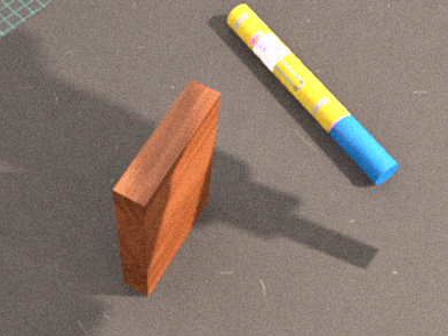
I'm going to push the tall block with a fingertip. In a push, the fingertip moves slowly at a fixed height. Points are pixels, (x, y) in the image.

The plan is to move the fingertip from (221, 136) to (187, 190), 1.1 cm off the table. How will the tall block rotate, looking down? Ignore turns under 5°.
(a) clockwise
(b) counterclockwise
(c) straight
c
